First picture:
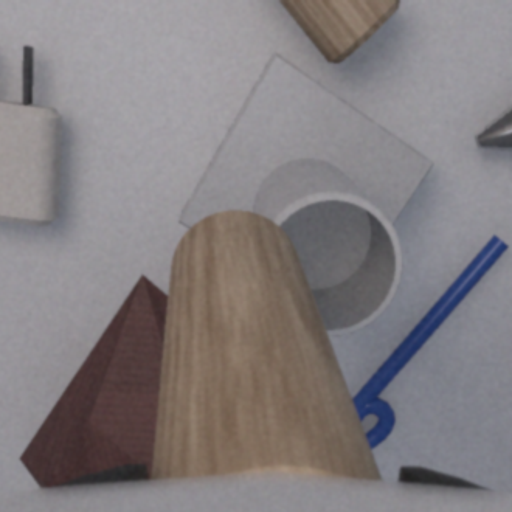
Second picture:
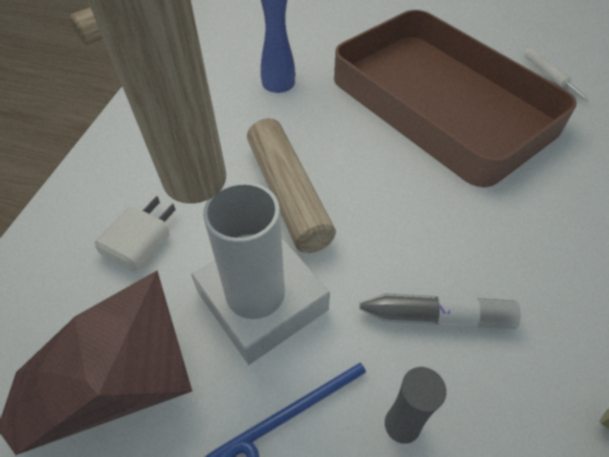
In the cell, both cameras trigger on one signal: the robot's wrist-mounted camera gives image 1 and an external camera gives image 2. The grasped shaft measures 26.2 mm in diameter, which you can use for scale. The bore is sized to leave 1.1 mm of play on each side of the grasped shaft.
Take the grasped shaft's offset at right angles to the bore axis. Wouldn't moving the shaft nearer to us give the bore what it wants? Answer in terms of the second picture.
Yes

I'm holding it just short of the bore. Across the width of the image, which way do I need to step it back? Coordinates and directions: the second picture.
To the right.

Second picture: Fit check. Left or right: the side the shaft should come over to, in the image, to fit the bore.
Right

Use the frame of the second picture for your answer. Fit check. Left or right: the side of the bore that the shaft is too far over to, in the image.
Left

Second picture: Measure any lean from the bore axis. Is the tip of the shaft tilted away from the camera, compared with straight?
Yes

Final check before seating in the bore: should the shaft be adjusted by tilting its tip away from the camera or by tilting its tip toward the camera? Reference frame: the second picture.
It should be adjusted by tilting its tip 5° toward the camera.
